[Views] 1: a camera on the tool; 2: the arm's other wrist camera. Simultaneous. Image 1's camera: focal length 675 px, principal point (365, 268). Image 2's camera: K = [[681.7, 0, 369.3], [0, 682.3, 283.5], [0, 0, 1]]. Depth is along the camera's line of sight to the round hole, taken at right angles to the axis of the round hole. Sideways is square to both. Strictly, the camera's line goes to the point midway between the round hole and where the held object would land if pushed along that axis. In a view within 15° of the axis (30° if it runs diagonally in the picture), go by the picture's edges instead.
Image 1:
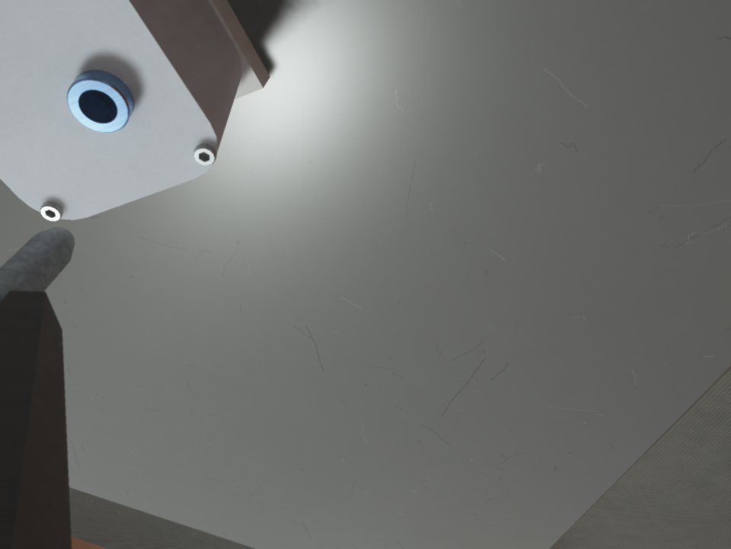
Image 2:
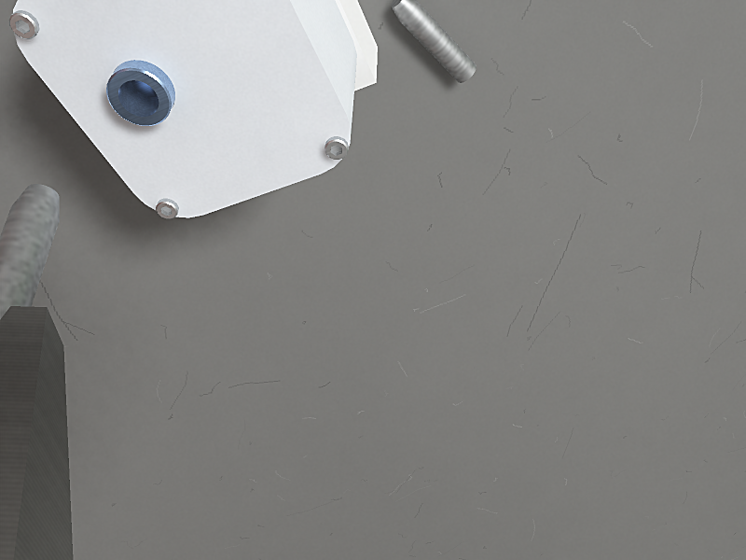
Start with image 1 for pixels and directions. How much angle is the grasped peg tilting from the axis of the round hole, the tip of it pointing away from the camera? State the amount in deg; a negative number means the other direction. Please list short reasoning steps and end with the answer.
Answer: Tip at (60, 239)
10 mm back along its center line: (37, 264)
If it were straight, that would be at (40, 277)
The difference has a component of 9.0 px closer to the camera
At about 3.8 px/mm, that's 9.0 / 3.8 = 2.4 mm
Its tail end leans asin(2.4 / 10) = 14° that way, so its tip points farther from the camera
So: 14
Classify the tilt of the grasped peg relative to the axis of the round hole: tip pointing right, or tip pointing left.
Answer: right
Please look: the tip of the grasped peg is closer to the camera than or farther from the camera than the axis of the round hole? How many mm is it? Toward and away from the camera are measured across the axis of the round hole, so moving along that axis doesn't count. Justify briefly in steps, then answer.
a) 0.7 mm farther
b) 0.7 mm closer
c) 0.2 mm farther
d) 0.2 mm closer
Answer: Image 1: tip at (60, 239), round hole at (98, 106)
Image 2: tip at (43, 193), round hole at (138, 98)
Let g be the gap along the axis, d the offset away from image 1's camera, and s the offset to the right in image 1
s ≈ 6.0 mm
In image 1 it looks 24.5 mm out along the axis: 0.6 g + 0.8 d - 0.02 s = 24.5
In image 2 it looks 21.8 mm out along the axis: 0.56 g - 0.83 d - 0.01 s = 21.8
Solving: g = 40.1 mm, d = 0.7 mm
So: a
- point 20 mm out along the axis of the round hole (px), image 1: (67, 158)
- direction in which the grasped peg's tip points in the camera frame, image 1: [0.00, -0.46, 0.89]
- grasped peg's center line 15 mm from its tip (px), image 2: (16, 269)
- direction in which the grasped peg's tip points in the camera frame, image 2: [0.04, -0.87, 0.50]
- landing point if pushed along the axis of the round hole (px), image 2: (113, 80)
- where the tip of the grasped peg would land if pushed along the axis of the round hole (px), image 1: (122, 123)
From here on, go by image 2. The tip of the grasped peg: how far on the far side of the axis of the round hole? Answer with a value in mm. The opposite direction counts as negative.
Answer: -0.5
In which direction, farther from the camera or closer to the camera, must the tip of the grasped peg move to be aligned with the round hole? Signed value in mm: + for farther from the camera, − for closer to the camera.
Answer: 0.5
